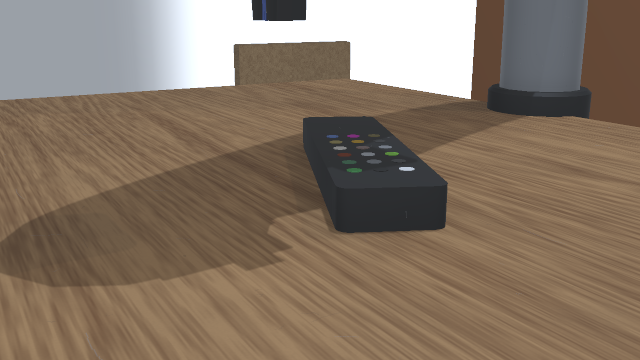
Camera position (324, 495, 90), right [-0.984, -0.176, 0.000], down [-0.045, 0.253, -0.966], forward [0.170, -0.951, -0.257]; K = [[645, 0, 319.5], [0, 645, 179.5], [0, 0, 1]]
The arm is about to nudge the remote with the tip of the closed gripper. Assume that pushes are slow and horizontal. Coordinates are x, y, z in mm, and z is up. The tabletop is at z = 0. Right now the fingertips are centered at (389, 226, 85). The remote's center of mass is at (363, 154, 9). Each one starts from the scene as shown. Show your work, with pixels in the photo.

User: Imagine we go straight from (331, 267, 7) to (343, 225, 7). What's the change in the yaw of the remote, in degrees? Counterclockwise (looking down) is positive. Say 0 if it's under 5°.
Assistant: Center of mass: (358, 160)
Path: (409, 238) to (385, 204)
The line of the push goes through the center of mass.
That leaves almost no lever to turn it.
Answer: 0

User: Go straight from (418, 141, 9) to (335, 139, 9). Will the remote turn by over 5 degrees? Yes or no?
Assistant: Center of mass: (358, 160)
Path: (267, 152) to (412, 157)
Looking along the push, its line passes 14 mm left of the center of mass.
Pushing on the left turns it clockwise.
Answer: Yes

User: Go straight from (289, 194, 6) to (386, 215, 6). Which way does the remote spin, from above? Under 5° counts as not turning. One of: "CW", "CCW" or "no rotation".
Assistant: Center of mass: (358, 160)
Path: (506, 193) to (294, 195)
Looking along the push, its line passes 55 mm left of the center of mass.
Pushing on the left turns it clockwise.
Answer: CW
